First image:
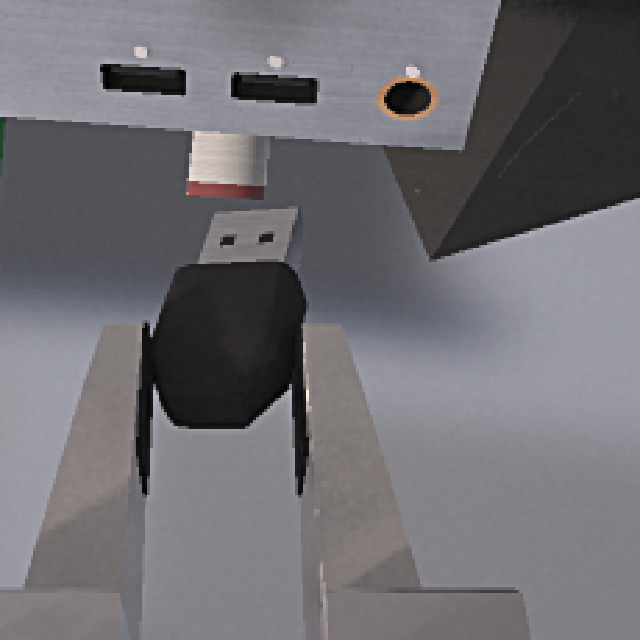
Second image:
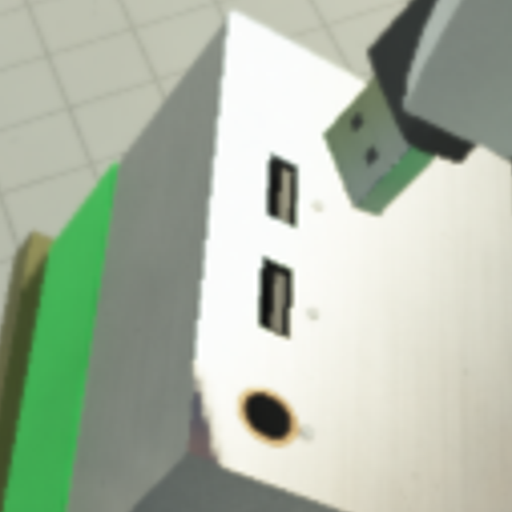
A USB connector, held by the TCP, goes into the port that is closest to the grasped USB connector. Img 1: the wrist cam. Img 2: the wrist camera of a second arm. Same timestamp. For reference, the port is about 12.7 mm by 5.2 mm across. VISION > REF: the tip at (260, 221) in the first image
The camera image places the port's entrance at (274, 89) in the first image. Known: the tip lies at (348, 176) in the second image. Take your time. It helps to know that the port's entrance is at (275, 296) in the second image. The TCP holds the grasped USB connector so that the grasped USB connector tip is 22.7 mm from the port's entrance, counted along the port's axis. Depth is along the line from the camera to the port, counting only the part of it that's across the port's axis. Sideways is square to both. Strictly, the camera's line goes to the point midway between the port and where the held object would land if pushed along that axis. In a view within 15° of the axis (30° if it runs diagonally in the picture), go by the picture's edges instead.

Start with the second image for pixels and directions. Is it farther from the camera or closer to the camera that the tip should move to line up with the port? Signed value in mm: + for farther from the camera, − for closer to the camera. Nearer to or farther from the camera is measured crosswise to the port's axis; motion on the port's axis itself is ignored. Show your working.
The second image: tip at (348, 176), port at (275, 296)
The first image: tip at (260, 221), port at (274, 89)
Let g be the gap along the axis, d the offset away from the second image's camera, and s the offset to the right in the second image
s ≈ -3.2 mm
In the second image it looks 16.2 mm out along the axis: 0.76 g + 0.65 d + 0.01 s = 16.2
In the first image it looks -0.1 mm across the axis (right is positive): -0.91 d + 0.41 s = -0.1
Solving: g = 22.5 mm, d = -1.3 mm
=> 1.3

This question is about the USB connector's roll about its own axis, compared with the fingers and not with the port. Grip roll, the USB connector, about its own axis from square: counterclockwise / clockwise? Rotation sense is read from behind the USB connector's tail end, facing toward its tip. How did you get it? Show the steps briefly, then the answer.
Across its tip, its midline runs from (333, 139) to (364, 215)
Square in the fingers, that would run from (345, 145) to (352, 209)
So it's rolled about 18° counterclockwise
=> Counterclockwise

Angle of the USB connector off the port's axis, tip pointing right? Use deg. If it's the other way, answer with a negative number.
-1

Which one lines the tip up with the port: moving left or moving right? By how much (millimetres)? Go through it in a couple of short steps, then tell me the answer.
Tip at (348, 176), port at (275, 296)
Gap along the axis ≈ 22.7 mm
Pushed straight in, it lands at (251, 284)
Its miss has a component of 26.2 px left
Scale that way ≈ 8.15 px/mm
Offset = 26.2 / 8.15 = 3.2 mm
=> 3.2 mm right

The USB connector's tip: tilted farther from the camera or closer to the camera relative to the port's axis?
Closer

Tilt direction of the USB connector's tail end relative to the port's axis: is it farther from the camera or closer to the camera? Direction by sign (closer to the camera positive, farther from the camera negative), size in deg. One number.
-8

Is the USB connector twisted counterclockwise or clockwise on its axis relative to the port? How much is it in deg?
19° counterclockwise

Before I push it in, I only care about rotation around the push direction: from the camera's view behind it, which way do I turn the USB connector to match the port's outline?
Clockwise

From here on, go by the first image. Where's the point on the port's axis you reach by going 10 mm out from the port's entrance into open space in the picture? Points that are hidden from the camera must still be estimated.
(269, 136)

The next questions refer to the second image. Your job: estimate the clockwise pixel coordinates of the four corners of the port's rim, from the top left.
(260, 252), (295, 268), (291, 342), (254, 326)

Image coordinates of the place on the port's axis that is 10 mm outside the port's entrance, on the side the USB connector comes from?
(317, 251)

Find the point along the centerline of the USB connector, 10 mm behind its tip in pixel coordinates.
(401, 119)

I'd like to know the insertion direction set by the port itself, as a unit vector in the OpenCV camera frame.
[-0.63, 0.48, 0.61]

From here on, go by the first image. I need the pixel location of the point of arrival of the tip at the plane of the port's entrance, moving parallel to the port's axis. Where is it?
(272, 106)

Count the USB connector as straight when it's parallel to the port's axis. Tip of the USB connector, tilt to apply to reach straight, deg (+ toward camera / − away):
4°

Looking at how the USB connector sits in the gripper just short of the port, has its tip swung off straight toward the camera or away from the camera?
Its tip has swung 4° away from the camera.
